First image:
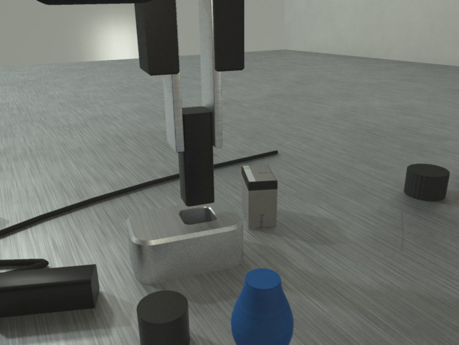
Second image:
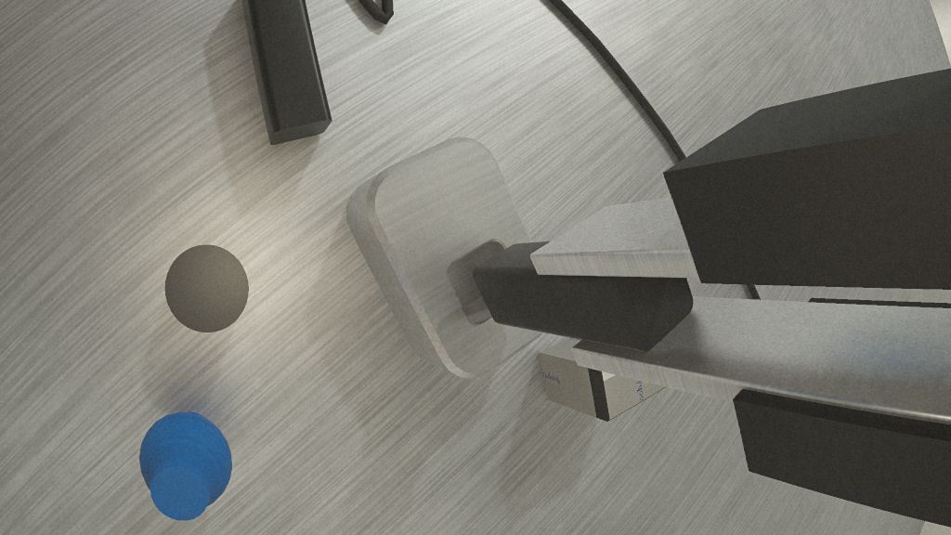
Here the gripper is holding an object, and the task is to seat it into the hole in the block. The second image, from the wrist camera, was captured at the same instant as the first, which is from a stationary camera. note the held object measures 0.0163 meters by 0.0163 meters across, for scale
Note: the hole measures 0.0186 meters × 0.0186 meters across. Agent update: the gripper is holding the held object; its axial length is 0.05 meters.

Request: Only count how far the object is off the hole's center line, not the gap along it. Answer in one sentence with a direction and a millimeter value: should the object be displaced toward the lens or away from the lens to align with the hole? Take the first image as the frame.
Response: It should be displaced 1.0 mm toward the lens.
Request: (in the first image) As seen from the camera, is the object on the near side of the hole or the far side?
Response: far
